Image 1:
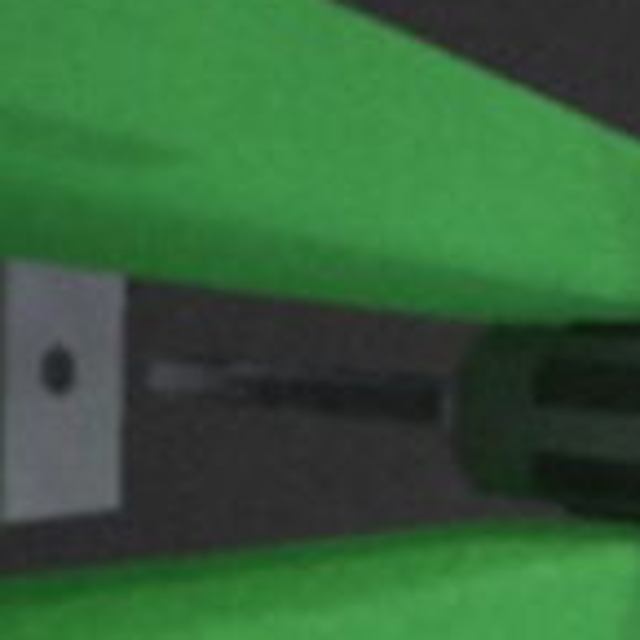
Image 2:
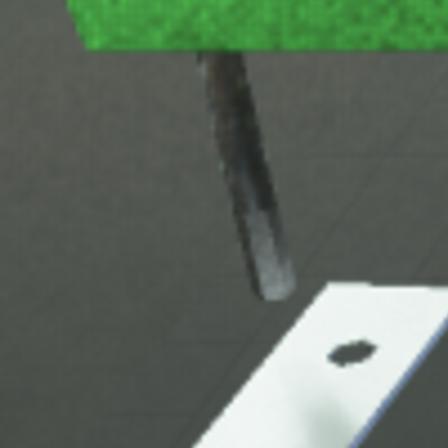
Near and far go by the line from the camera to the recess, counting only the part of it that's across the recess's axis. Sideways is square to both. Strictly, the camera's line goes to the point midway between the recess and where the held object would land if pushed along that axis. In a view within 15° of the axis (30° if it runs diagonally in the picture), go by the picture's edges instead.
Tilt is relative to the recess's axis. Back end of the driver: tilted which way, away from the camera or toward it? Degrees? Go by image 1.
Toward the camera, 3°
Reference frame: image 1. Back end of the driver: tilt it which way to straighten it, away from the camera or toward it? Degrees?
Away from the camera, 3°
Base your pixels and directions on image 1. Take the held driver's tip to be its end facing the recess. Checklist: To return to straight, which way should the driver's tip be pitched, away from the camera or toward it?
The tip should be pitched 3° toward the camera.
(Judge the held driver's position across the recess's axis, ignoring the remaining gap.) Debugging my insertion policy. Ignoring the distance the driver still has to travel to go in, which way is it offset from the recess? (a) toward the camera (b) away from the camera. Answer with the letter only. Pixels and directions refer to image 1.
b
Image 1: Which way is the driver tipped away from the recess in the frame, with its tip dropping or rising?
rising
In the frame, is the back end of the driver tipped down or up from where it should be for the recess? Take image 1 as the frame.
down
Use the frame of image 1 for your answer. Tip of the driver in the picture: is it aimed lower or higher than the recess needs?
higher
